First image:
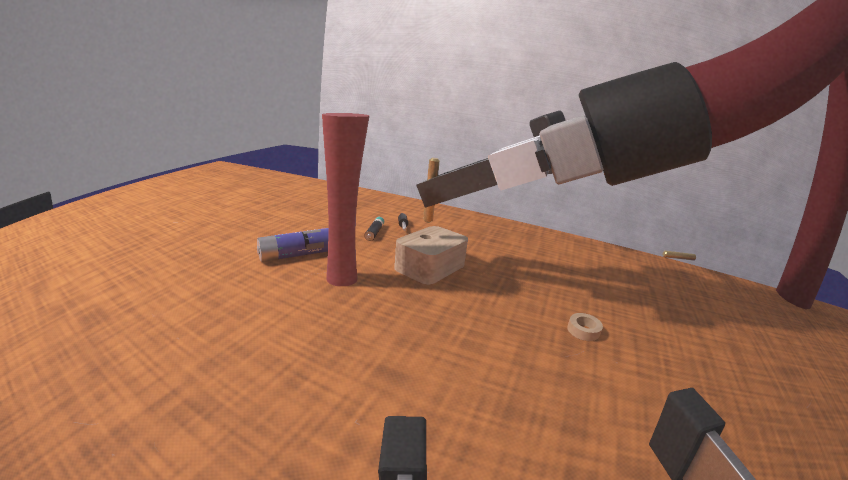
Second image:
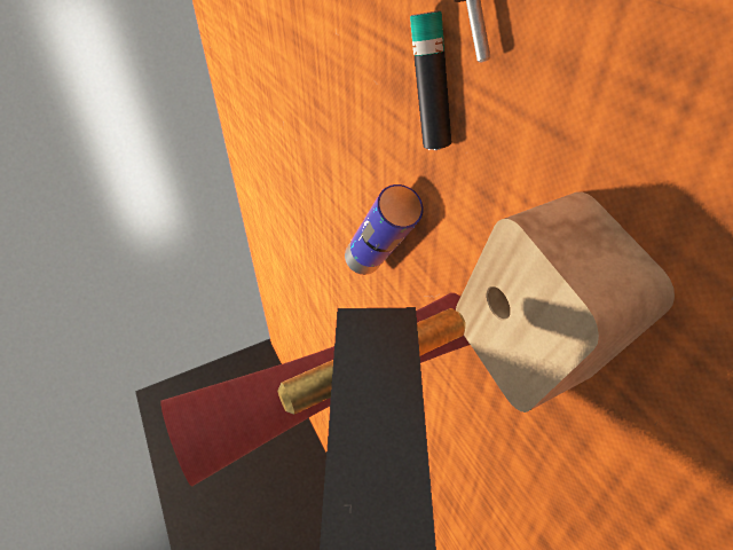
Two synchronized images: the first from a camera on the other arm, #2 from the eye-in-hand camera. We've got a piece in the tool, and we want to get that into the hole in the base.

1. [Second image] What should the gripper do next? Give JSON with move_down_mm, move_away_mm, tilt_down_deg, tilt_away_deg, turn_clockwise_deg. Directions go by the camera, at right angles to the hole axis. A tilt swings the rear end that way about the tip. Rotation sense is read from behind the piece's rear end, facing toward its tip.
{"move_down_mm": 0.0, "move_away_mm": 0.0, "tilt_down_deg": -1, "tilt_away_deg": 0, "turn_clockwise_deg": 0}
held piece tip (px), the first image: (427, 221)
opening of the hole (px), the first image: (426, 236)
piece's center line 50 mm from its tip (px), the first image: (434, 162)
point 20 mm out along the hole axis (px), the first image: (428, 214)
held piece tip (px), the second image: (459, 320)
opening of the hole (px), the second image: (498, 303)
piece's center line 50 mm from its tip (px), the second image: (295, 394)
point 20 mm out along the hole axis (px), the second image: (440, 328)
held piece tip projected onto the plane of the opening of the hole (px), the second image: (498, 303)
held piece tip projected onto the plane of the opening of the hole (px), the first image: (426, 236)
